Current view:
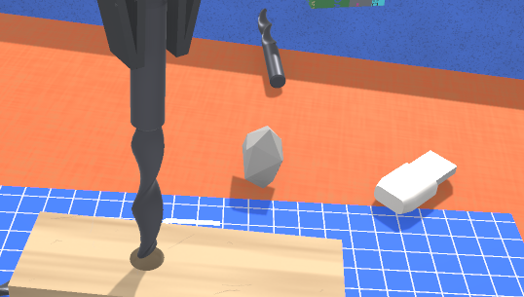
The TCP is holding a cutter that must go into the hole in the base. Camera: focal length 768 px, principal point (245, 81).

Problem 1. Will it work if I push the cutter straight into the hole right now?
Yes. It's lined up and straight, so push it straight in.
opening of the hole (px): (147, 258)
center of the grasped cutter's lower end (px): (147, 248)
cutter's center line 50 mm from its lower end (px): (147, 102)
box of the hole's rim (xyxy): [129, 245, 164, 270]
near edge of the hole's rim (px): (147, 270)
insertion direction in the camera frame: [-0.07, 0.85, 0.53]
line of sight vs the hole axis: 45°
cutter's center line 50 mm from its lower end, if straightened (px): (146, 103)
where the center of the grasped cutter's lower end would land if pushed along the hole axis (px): (147, 257)
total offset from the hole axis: 0 mm
